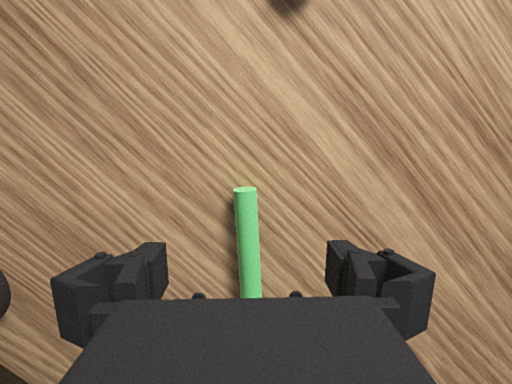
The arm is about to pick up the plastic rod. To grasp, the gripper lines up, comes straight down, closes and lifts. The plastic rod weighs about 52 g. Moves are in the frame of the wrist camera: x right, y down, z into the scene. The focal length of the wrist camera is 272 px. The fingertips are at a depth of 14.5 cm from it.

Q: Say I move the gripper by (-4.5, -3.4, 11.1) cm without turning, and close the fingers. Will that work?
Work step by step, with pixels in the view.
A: Open fingertips: (157, 195) and (247, 195)
Their height above the table: 0.7 cm
Way in: a finger hits the plastic rod at (248, 211).
Answer: No.
